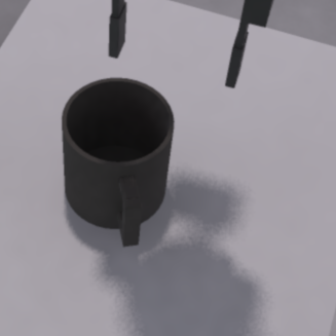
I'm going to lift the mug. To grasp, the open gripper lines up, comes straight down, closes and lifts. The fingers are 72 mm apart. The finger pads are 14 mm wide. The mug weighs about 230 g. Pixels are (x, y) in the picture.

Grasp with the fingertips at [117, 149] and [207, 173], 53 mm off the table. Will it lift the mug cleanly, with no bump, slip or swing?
Yes.
